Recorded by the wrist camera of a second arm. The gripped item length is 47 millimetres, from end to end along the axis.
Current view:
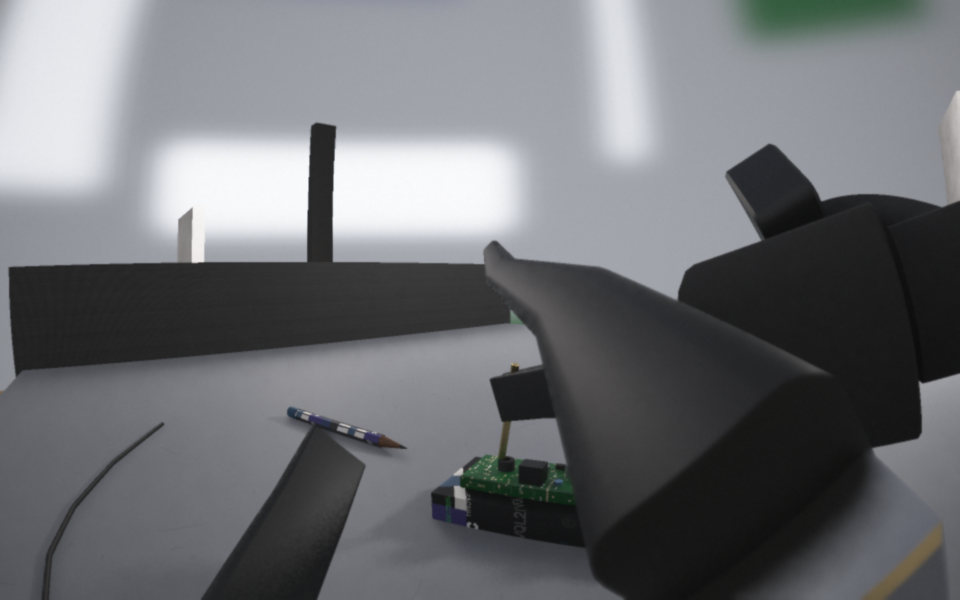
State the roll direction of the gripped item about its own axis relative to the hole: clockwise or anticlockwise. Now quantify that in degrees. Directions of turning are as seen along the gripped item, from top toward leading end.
Unclear from this view: probably between 77° clockwise and 15° clockwise. I'd look again from closer, or from another side.
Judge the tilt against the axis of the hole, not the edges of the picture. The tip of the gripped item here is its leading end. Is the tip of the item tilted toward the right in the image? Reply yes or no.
no
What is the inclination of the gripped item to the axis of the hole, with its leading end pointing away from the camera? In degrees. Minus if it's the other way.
14
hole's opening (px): (506, 458)
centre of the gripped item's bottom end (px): (501, 457)
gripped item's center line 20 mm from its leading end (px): (507, 420)
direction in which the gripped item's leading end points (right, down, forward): [-0.10, 0.95, 0.29]
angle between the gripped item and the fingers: 59°
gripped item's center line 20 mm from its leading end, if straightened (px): (501, 415)
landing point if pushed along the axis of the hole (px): (501, 458)
